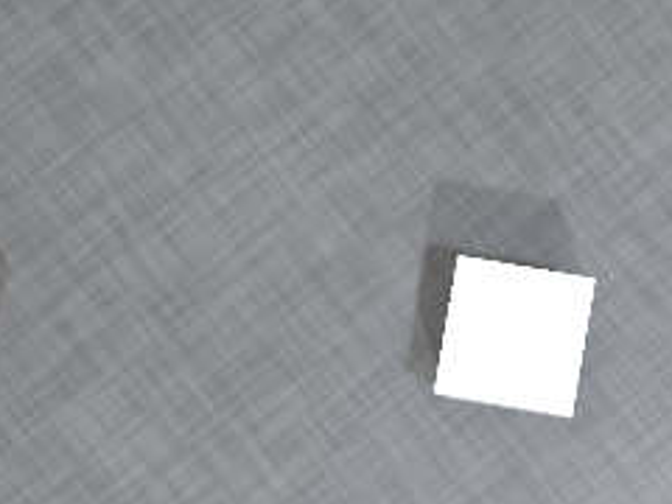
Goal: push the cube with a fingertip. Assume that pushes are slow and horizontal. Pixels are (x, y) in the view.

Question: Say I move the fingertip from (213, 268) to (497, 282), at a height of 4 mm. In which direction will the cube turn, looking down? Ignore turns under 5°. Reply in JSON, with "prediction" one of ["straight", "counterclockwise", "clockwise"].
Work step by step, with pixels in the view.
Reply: In the view, it goes mostly right.
The center of mass is at (517, 341). Projected to the push's height, it's at (518, 345).
The push's line passes above the center of mass.
Pushing right, above the center of mass, turns it clockwise.
Answer: {"prediction": "clockwise"}
